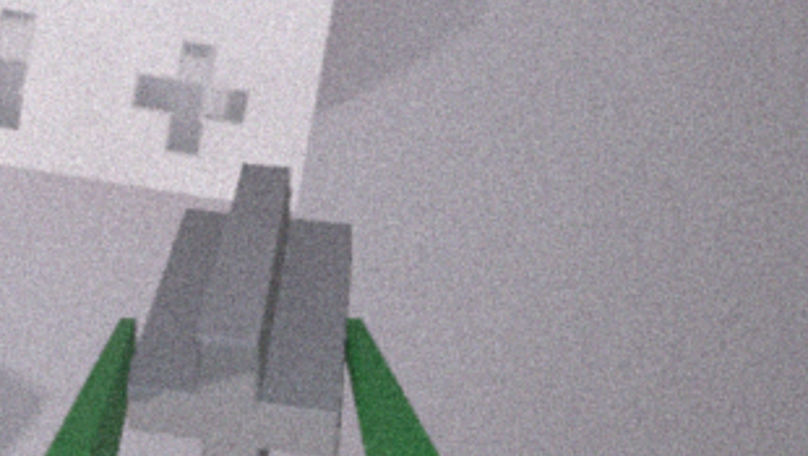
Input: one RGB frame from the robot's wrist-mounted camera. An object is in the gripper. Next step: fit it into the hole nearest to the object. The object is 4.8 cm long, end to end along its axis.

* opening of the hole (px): [191, 99]
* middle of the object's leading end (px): [268, 233]
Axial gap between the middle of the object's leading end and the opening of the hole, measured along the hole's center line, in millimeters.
Unclear from nearly end-on: probably 79 to 109 mm. A side view would help.
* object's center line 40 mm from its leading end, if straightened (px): [287, 324]
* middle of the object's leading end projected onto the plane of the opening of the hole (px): [244, 119]
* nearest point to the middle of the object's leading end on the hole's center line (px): [188, 203]
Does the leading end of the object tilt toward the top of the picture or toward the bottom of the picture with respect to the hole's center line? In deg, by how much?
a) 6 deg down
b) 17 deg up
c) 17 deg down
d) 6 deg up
b
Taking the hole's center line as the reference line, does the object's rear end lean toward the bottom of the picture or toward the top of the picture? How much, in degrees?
down, 17 deg
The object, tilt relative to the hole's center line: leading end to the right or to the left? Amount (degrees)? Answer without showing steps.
right, 12 deg
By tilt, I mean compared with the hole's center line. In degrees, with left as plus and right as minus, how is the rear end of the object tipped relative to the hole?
+12°
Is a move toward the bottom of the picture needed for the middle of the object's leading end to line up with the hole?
no
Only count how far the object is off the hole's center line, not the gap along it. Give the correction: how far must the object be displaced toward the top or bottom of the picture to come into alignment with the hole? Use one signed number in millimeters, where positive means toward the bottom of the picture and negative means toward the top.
-7.0 mm
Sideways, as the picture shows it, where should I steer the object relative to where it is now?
Further left
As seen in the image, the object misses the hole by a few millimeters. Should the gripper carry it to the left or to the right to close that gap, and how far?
To the left, 17.7 mm
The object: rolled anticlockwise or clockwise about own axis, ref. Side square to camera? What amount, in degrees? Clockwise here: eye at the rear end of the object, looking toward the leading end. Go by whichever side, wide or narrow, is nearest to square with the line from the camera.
anticlockwise, 10 deg
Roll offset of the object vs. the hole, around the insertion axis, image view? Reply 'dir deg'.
ccw 10
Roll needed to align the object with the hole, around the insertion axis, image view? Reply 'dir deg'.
cw 10
